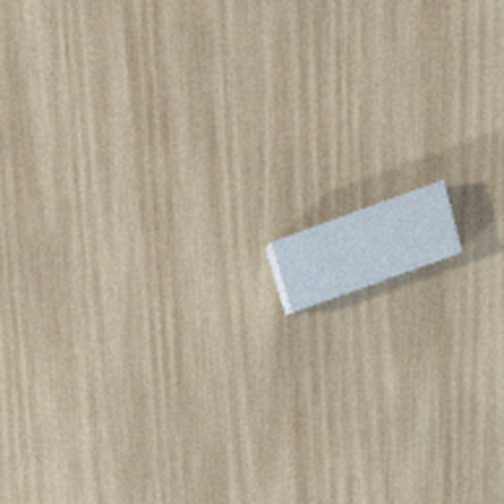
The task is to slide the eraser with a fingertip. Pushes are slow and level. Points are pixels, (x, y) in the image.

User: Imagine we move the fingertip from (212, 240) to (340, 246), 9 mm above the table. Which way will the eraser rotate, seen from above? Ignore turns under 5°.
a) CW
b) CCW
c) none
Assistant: c
